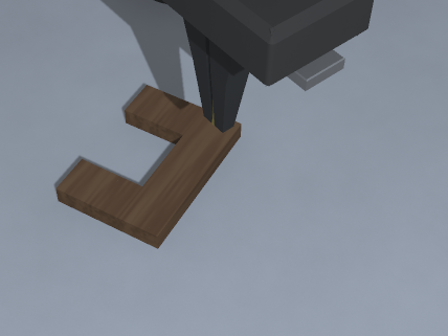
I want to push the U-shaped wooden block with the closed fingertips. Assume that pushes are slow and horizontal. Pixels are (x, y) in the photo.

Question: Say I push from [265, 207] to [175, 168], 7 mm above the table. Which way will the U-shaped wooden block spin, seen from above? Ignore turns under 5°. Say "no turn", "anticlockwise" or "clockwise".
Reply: no turn

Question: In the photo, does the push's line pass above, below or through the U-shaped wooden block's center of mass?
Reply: Through it

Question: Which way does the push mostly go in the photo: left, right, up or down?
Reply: left
